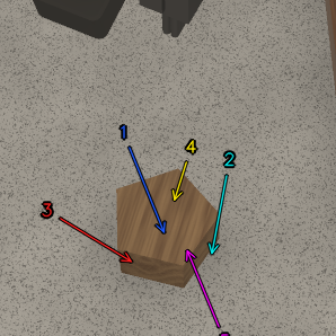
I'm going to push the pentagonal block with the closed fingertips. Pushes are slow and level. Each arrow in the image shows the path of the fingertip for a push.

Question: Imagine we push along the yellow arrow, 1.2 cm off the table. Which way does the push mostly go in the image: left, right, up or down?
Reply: down

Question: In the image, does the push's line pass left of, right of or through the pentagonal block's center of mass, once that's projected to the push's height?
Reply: Through it

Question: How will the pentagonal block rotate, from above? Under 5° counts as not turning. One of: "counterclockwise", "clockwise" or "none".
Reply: none
